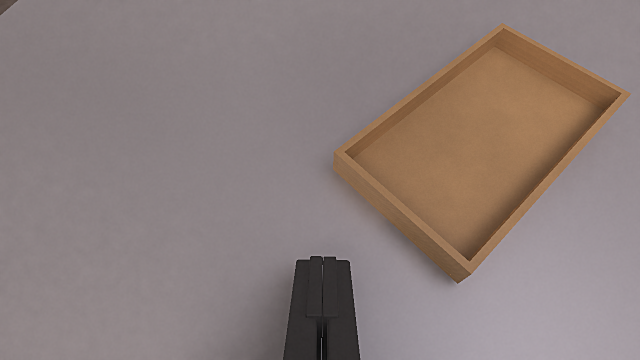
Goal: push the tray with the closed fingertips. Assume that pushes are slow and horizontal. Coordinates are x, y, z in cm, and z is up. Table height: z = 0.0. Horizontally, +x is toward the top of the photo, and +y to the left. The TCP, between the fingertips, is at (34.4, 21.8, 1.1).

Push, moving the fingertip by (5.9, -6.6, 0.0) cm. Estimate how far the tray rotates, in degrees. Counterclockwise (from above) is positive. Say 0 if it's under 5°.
0

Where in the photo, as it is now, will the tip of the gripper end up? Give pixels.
(441, 169)

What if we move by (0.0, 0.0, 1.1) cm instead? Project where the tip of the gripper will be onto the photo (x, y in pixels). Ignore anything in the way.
(322, 270)

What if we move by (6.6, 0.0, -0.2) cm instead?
(322, 160)

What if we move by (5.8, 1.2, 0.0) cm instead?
(300, 171)

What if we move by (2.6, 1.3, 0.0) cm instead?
(297, 225)

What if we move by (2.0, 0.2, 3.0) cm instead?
(319, 209)
